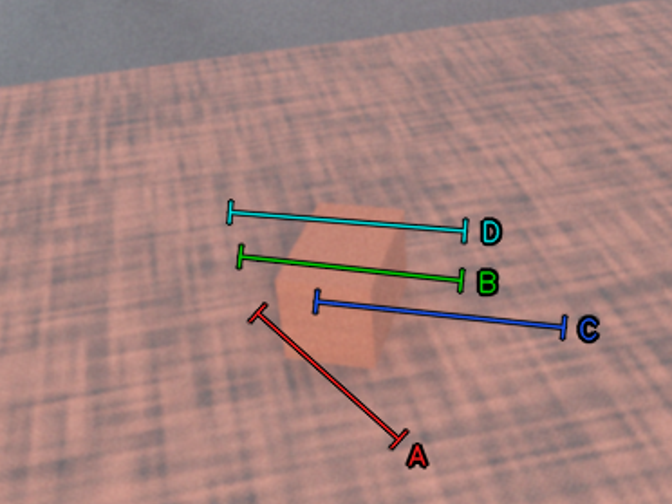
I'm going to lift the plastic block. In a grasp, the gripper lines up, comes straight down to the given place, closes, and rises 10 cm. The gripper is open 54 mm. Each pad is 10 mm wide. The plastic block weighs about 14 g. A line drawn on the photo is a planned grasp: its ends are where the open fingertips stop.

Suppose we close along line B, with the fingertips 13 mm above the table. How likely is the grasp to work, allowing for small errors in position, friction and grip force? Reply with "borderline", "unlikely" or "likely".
likely
